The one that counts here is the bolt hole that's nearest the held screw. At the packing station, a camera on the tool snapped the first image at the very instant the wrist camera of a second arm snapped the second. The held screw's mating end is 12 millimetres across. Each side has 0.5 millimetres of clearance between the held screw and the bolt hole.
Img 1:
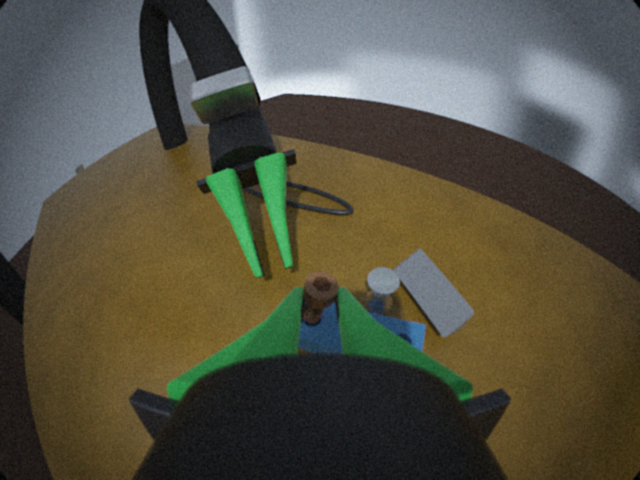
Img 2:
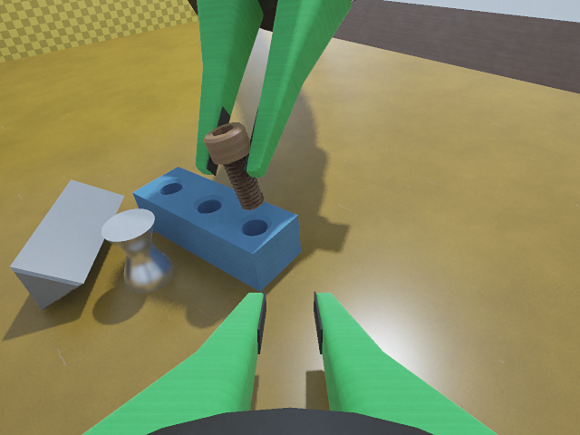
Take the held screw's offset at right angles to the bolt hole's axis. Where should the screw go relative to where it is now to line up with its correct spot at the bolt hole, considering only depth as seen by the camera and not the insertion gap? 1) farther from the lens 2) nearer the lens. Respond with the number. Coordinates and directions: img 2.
2
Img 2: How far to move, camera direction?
4 mm toward the camera.
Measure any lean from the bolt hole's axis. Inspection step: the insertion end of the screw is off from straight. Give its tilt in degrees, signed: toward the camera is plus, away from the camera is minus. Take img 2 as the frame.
7°
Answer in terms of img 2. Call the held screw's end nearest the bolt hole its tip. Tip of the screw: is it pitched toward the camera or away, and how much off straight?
Toward, 7°
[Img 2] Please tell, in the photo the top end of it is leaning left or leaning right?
left
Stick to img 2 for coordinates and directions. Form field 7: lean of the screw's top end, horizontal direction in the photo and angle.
Left, 11°
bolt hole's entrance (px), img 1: (312, 317)
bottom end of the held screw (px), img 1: (311, 315)
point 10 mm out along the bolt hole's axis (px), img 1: (310, 310)
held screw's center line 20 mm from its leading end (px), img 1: (316, 300)
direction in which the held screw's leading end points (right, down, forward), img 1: [-0.18, 0.70, 0.70]
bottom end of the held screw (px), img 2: (253, 203)
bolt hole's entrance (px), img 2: (254, 224)
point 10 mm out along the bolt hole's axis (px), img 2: (251, 208)
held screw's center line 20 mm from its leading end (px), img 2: (238, 167)
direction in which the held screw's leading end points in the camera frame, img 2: [0.29, 0.80, 0.52]
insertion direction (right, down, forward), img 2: [0.08, 0.79, 0.61]
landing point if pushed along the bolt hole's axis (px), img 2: (256, 219)
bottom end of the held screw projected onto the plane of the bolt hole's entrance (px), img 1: (312, 322)
